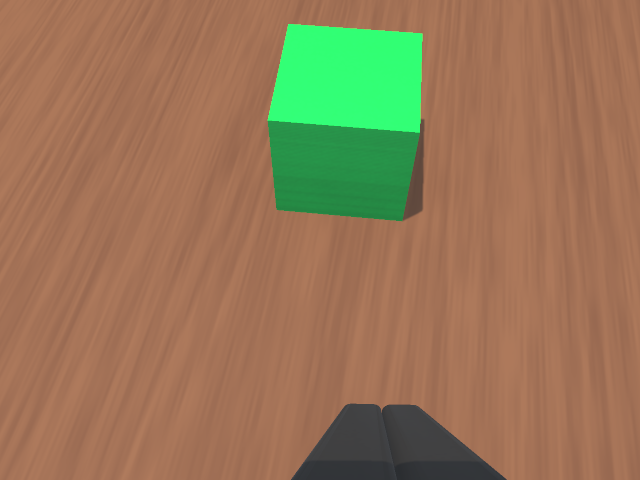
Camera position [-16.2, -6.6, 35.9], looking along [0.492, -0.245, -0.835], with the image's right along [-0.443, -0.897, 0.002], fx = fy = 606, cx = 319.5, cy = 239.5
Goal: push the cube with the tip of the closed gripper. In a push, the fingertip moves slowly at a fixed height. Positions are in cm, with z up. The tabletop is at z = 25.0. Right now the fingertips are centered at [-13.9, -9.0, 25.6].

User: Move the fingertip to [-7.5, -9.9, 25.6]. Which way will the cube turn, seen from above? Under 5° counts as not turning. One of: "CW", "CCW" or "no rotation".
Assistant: CW

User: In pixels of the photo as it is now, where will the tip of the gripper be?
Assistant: [277, 147]

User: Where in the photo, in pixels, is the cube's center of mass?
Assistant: [346, 125]

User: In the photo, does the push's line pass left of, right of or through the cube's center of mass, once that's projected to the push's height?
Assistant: Left of it

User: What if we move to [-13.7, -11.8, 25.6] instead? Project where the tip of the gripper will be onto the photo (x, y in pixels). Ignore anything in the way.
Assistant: [510, 340]

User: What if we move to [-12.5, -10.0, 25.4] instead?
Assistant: [389, 332]

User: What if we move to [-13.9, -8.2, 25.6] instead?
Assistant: [339, 439]

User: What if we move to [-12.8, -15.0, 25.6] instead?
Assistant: [610, 240]
